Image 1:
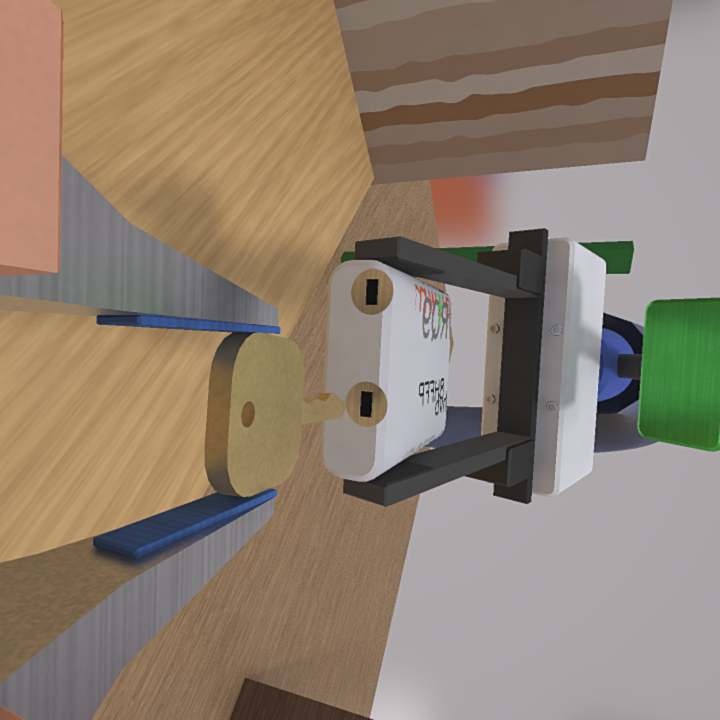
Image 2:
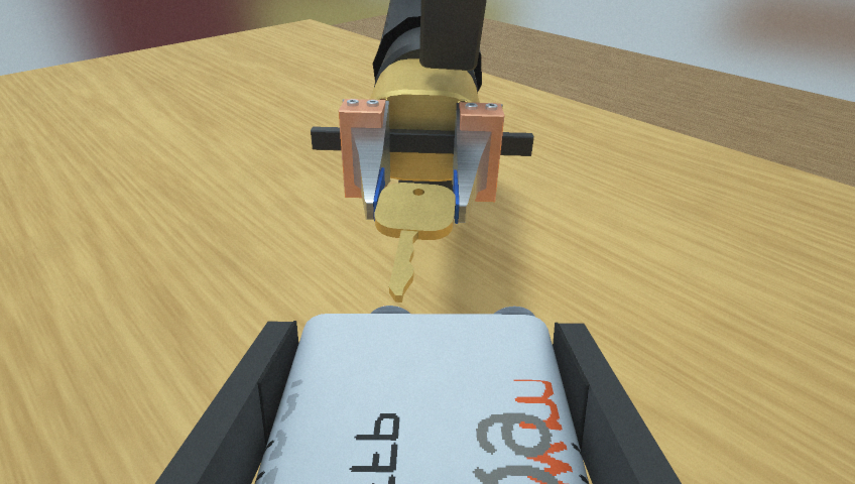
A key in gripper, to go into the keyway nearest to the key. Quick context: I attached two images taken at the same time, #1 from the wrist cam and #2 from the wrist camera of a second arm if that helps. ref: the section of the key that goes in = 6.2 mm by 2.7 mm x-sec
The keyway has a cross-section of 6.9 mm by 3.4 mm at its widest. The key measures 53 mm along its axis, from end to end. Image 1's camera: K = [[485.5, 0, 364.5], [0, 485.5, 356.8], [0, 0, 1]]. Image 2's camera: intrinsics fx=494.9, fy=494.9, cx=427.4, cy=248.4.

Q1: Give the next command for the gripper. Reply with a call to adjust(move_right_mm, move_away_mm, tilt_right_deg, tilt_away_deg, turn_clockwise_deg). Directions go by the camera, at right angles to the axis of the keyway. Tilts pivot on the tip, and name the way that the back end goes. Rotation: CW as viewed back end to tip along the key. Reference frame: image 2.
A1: adjust(-1.2, -1.7, -4, 7, 2)
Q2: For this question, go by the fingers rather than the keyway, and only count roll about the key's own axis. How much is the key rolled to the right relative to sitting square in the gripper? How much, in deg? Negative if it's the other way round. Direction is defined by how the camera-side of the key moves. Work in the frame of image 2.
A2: 0
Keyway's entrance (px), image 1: (366, 404)
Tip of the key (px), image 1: (340, 404)
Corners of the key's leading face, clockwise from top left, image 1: (335, 400), (346, 400), (345, 408), (335, 407)
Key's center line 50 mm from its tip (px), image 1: (229, 414)
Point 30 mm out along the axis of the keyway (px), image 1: (309, 418)
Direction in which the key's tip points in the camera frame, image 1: [0.28, 0.06, 0.96]
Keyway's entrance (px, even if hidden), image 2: (391, 324)
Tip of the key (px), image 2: (398, 298)
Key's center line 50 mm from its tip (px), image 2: (419, 192)
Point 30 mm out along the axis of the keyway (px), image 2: (398, 254)
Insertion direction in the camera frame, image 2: [-0.01, 0.57, -0.82]
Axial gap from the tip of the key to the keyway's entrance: 11.9 mm
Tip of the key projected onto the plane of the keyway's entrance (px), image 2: (395, 329)
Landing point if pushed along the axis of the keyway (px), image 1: (360, 399)
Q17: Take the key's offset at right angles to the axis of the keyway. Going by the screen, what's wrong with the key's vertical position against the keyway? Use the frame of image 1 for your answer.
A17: It's high
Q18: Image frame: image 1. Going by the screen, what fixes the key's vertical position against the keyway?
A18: Bring it lower
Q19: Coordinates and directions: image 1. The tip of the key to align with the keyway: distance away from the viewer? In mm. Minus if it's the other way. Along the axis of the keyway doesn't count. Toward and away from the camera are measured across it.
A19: -1.4
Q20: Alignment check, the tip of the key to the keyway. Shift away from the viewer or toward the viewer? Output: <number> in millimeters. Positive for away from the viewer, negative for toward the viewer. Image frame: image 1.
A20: -1.4
